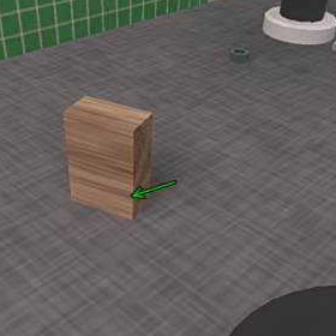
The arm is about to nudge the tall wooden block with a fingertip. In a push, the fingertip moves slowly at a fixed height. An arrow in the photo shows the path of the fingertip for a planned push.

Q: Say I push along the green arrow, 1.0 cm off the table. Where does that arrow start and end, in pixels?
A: From [175, 182] to [133, 195]

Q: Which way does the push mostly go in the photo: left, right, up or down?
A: left

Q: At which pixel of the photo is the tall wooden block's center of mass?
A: [109, 159]

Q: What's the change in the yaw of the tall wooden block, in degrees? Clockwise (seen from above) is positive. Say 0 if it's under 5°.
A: 22
